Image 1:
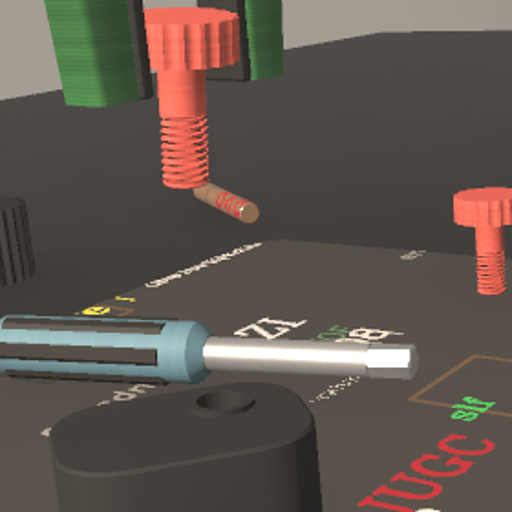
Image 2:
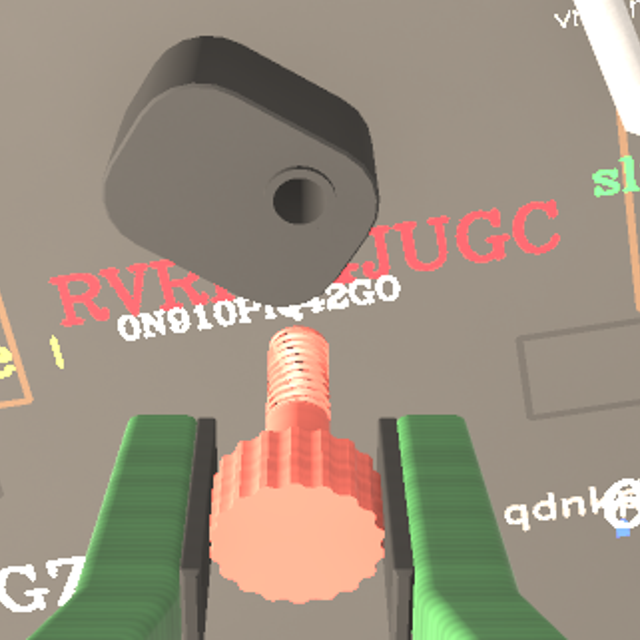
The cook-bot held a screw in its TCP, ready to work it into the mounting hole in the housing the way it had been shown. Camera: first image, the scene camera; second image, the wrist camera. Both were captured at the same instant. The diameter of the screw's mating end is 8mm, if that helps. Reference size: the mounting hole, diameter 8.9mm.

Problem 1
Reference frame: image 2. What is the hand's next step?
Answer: Swing the screw's rear end 7 degrees towards the camera, pivoting on its tip. Move the screw 3 mm away from the camera. Then slide it straight in.

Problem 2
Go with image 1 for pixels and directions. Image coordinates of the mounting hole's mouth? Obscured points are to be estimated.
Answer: (221,399)

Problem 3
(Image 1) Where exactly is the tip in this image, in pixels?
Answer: (186,182)

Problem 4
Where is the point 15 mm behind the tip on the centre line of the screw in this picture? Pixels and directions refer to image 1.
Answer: (182,94)

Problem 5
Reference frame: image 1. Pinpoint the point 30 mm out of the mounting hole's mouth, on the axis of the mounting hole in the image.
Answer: (202,235)

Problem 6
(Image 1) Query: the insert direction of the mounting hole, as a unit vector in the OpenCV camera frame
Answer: [0.07, 0.95, 0.32]

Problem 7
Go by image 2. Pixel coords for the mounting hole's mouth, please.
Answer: (299,201)

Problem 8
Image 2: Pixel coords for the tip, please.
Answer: (298,346)

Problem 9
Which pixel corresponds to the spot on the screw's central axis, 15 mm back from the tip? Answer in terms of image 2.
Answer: (297,444)

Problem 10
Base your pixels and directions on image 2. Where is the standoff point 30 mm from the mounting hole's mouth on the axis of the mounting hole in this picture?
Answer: (300,319)

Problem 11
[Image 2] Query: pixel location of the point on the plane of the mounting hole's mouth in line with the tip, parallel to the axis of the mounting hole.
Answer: (298,187)

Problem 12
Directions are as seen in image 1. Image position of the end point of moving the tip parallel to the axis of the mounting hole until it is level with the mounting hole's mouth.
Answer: (210,397)

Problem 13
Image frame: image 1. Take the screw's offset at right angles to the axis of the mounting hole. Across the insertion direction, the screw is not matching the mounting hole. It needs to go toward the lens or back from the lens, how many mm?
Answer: Toward the lens, 2 mm.

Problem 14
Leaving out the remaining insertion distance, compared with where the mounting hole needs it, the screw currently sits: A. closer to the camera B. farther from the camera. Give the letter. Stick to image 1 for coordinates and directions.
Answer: B

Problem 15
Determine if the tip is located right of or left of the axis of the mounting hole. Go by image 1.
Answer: Left

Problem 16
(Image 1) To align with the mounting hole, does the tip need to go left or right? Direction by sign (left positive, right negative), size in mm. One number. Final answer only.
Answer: -2
